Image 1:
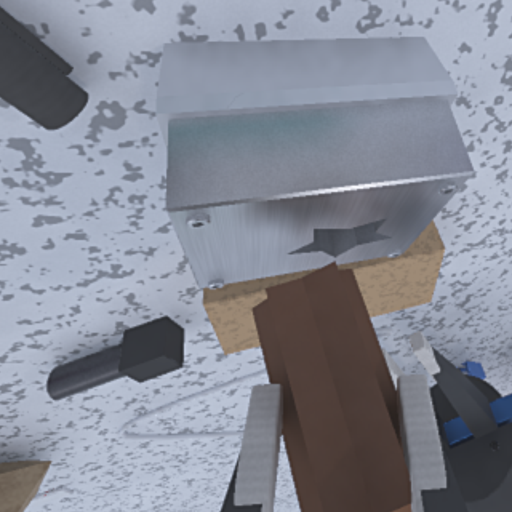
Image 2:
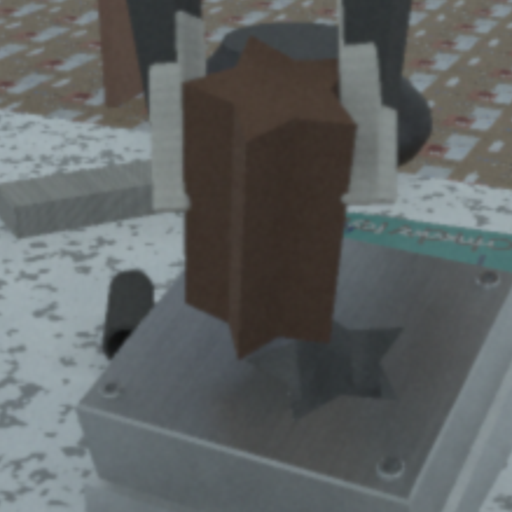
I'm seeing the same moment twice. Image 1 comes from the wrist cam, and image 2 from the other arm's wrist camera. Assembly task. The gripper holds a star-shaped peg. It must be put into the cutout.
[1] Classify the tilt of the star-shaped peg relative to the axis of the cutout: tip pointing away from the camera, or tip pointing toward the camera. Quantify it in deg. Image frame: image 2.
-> away, 5°
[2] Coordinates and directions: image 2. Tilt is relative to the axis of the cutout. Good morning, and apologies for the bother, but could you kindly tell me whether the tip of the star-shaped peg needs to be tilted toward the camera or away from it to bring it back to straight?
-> Toward
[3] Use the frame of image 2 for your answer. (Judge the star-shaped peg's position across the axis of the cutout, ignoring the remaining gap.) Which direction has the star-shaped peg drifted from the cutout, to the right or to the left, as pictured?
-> It has drifted to the left.
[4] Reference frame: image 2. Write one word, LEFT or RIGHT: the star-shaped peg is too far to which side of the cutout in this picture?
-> LEFT
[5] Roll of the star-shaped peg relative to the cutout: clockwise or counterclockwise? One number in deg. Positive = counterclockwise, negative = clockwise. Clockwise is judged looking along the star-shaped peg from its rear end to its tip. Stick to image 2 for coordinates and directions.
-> 7
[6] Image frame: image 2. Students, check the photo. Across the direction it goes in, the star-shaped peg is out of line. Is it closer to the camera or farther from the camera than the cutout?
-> Farther
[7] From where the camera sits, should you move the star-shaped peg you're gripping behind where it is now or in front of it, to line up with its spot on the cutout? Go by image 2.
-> In front
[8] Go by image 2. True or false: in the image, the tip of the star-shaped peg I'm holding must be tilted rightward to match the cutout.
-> True
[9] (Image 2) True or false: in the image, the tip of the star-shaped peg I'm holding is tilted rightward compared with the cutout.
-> False
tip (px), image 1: [302, 284]
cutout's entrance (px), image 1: [343, 240]
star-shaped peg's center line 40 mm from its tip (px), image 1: [356, 462]
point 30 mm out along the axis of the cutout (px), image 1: [365, 358]
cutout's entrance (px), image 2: [330, 361]
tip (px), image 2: [264, 306]
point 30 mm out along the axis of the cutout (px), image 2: [318, 236]
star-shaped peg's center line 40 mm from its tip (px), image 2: [275, 132]
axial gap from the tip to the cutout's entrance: 10 mm
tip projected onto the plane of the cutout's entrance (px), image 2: [270, 345]
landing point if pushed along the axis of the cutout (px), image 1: [298, 247]
